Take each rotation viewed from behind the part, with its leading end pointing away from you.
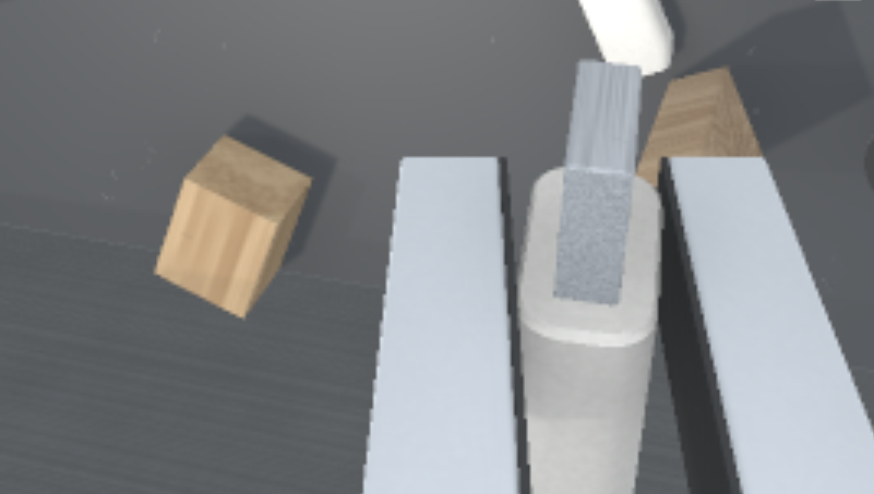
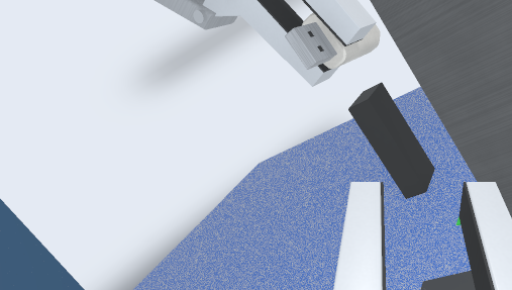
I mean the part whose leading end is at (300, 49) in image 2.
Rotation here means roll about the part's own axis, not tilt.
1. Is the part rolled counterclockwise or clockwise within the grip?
counterclockwise
